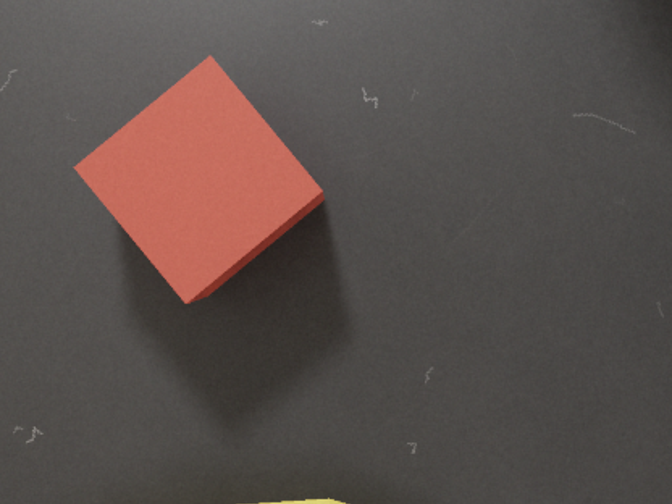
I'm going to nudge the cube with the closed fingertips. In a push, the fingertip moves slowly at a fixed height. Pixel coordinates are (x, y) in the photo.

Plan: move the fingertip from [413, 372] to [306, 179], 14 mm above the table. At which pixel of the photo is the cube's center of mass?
[209, 184]

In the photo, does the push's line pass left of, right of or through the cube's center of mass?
Right of it

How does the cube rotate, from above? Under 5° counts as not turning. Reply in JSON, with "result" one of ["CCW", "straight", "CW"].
{"result": "CCW"}
